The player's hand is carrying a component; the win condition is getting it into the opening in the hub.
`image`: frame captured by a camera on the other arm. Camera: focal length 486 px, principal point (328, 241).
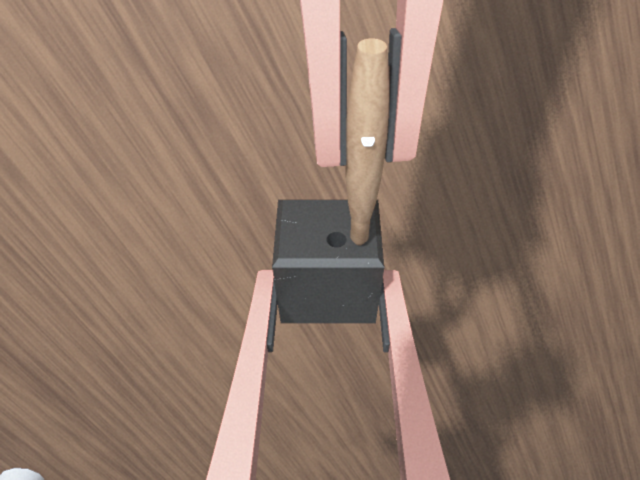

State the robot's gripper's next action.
Move the component 6.7 mm left and 0.7 mm away from the camera. Then push it straight in.

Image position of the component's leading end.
(359, 242)

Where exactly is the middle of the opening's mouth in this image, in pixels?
(336, 239)

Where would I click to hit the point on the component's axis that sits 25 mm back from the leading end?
(363, 180)

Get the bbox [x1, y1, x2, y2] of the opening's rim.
[326, 231, 346, 247]

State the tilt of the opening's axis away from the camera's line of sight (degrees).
39

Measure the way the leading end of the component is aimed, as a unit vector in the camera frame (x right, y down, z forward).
[0.01, 0.62, 0.78]

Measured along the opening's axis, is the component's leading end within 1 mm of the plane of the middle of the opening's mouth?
yes

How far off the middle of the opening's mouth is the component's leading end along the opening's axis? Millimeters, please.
0.2 mm

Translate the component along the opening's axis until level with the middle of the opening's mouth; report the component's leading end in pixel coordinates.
(359, 242)
